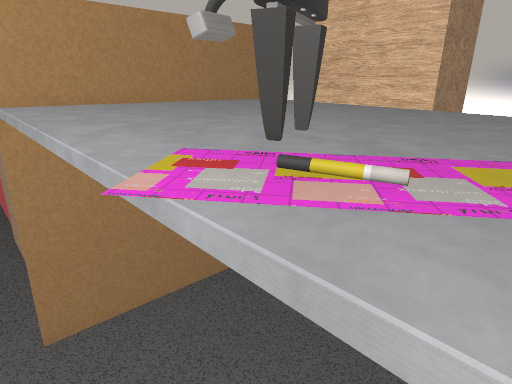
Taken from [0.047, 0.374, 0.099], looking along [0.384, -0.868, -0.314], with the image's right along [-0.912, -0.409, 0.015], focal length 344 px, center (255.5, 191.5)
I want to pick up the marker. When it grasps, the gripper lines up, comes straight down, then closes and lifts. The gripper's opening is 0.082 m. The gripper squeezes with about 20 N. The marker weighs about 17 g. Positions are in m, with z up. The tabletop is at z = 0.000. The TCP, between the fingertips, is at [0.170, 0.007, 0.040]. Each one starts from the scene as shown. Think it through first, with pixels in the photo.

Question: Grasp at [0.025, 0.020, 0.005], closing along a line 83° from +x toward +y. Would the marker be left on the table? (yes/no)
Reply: Open fingertips: [421, 197] and [432, 175]
Their height above the table: 0.005 m
Way in: clear.
Between the pads: nothing. They close 0.009 m to the side of it.
Answer: yes

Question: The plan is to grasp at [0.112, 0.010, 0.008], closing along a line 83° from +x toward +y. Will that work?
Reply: Open fingertips: [324, 177] and [350, 161]
Their height above the table: 0.008 m
Way in: clear.
The fingers overlap it by 0.008 m from their tips.
Width at the pads: 0.016 m
Once gripped, the pads press on it head-on.
Weight: about 17 g
Center of mass: [338, 168], 0.001 m horizontally from the middle of where it's gripped
The pads can hold that.
Answer: Yes
